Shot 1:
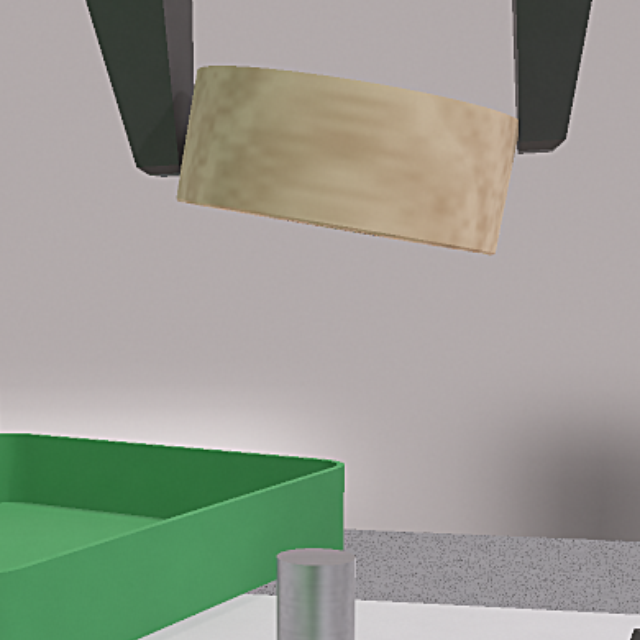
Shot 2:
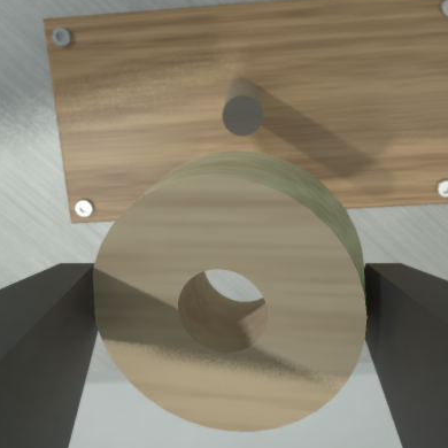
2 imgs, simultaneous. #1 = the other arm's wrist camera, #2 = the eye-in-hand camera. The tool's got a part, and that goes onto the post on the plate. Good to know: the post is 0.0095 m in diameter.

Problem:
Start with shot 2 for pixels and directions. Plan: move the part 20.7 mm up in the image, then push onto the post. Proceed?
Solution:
No. Tilt the part's tail end 10° right, pivoting on its leading end. Then make that move, and push it straight on.
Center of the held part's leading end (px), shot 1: [334, 228]
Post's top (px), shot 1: [316, 556]
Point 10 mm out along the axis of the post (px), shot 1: [316, 474]
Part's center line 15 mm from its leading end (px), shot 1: [355, 112]
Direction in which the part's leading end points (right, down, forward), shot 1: [-0.17, 0.98, 0.14]
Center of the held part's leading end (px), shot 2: [241, 266]
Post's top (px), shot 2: [242, 116]
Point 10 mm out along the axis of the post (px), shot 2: [242, 123]
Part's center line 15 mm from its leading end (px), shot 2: [224, 305]
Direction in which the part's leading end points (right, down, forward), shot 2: [0.22, -0.27, 0.94]
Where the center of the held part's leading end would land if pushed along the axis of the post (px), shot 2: [242, 201]
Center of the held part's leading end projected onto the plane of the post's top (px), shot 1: [331, 523]
